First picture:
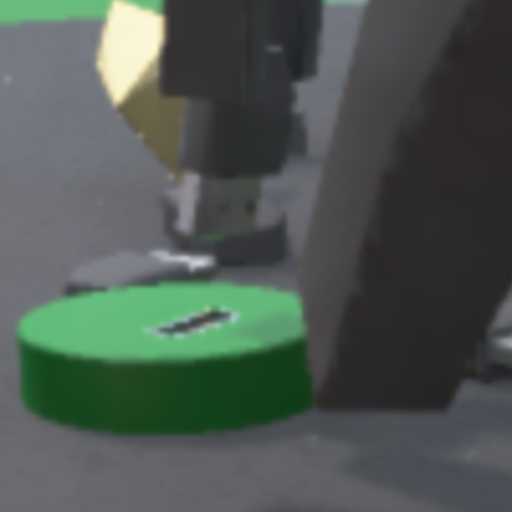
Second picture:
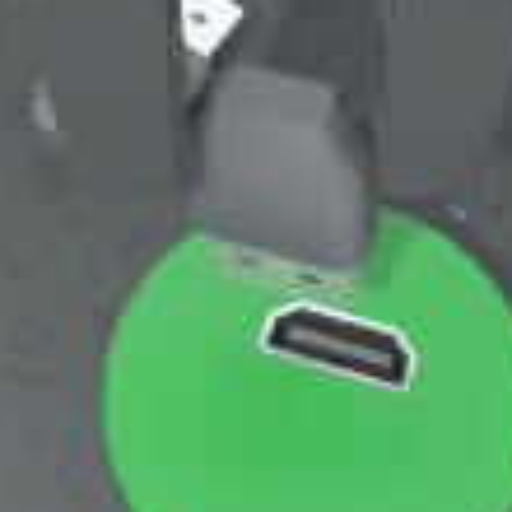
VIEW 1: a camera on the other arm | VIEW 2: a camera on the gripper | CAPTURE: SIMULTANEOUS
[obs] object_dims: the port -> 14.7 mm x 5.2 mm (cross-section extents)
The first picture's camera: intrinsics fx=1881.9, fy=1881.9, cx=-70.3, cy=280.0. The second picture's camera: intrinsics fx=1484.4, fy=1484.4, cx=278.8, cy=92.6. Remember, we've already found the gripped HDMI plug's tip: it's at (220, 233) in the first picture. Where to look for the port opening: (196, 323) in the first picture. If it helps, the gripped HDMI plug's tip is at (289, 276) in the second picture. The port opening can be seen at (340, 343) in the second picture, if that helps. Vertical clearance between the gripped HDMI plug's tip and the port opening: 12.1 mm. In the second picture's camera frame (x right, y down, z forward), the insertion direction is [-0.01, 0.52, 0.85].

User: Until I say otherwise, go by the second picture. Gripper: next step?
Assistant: Tilt the gripped HDMI plug's top 5° right and 10° toward the camera, pivoting on its tip. Twist it 4° counterclockwise, as seen from its top. Move the gripped HDMI plug 5.6 mm right and 1.6 mm toward the camera. Then slide it straight in.
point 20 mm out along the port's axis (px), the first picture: (191, 185)
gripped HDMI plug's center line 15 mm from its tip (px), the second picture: (279, 182)
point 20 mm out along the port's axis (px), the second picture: (349, 261)
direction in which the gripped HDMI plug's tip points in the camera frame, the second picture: [0.07, 0.66, 0.75]
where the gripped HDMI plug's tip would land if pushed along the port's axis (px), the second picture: (287, 324)
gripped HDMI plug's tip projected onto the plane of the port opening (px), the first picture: (223, 314)
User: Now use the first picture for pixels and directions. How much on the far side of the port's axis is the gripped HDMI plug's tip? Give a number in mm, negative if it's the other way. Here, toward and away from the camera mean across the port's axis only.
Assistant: 4.4
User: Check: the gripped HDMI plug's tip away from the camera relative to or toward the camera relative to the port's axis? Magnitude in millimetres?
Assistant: 4.4 mm away
